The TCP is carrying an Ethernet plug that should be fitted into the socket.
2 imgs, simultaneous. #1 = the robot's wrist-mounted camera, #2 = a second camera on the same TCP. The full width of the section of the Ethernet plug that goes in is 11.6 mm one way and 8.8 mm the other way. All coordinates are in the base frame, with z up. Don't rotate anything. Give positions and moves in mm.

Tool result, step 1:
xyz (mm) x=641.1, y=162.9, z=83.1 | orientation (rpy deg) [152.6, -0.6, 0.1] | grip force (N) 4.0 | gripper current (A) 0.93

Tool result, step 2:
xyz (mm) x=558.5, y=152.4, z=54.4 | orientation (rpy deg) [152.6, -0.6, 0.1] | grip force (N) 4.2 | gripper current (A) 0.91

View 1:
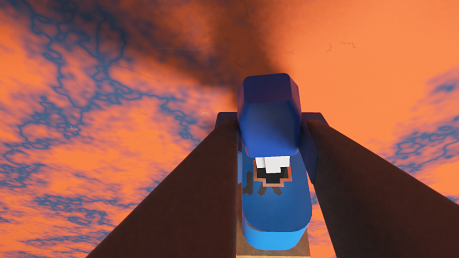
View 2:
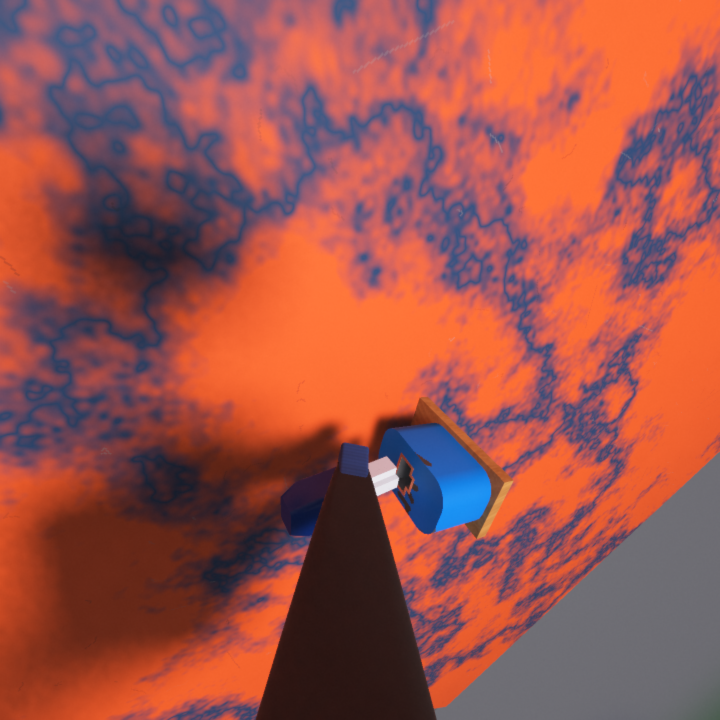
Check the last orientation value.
[152.6, -0.6, 0.1]

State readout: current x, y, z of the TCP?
x=558.5, y=152.4, z=54.4
